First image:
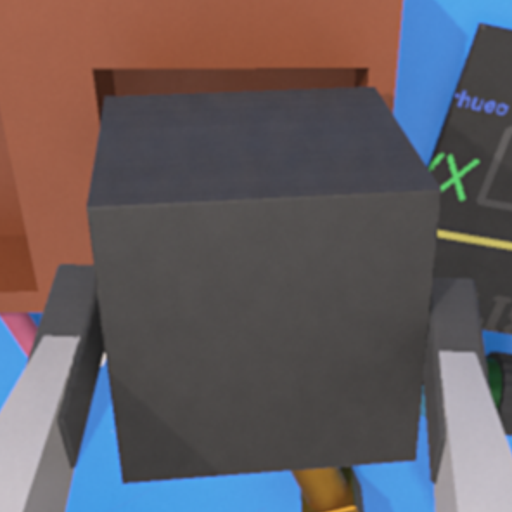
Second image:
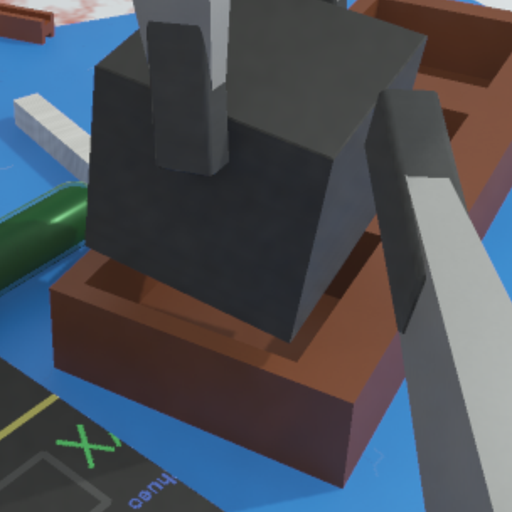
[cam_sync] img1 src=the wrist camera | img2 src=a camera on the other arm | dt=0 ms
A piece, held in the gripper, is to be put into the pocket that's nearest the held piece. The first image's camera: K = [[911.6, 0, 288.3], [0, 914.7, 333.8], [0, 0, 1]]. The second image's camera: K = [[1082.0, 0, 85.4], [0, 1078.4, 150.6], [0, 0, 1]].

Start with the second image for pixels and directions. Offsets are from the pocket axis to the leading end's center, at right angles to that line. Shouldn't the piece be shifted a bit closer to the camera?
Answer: No

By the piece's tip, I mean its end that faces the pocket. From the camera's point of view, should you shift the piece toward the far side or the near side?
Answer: The far side

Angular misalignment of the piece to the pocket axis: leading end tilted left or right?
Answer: left

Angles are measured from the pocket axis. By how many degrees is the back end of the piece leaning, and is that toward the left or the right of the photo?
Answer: 5°, toward the right.

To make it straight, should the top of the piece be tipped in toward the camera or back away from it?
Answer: It should be tipped 8 degrees back away from the camera.

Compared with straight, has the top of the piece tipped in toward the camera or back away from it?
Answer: It has tipped 8 degrees in toward the camera.
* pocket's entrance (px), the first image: (235, 188)
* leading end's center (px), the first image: (245, 215)
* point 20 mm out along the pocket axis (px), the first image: (233, 243)
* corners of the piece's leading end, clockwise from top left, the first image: (105, 96), (374, 86), (363, 315), (130, 329)
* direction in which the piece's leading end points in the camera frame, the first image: [-0.12, -0.53, 0.84]
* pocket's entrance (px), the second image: (237, 259)
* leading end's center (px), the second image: (235, 228)
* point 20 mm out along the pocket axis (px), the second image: (241, 188)
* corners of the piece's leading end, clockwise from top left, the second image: (191, 135), (378, 211), (289, 345), (84, 246)
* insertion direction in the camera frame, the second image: [0.03, 0.86, 0.51]
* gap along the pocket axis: 10.2 mm
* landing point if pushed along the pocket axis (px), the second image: (233, 264)
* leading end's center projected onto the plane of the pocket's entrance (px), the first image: (245, 188)

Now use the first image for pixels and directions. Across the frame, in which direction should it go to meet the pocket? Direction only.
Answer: left

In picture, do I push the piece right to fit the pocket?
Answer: No
